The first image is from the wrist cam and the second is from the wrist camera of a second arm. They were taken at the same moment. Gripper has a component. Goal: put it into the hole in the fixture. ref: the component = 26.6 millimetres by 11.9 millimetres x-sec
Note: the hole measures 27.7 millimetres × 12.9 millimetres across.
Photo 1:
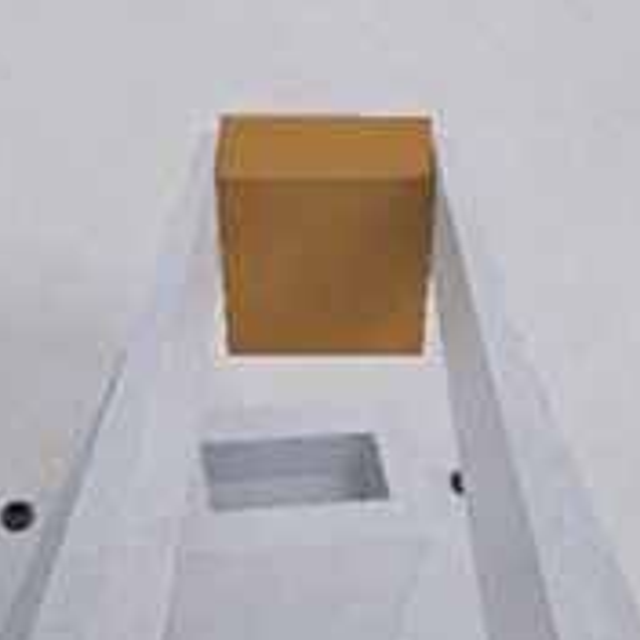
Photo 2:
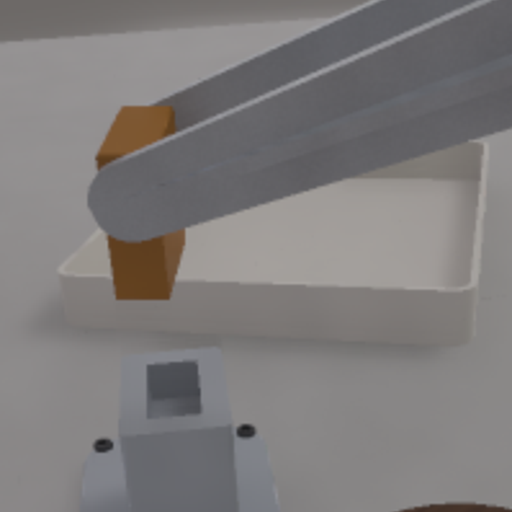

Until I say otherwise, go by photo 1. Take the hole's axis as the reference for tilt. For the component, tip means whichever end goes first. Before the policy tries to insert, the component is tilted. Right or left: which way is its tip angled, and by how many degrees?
Right, 7 degrees

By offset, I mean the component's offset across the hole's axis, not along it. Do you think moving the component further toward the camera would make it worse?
No

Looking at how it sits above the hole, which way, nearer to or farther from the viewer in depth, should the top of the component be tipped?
Away from the viewer

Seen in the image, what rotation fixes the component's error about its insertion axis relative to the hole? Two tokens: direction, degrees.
anticlockwise 10
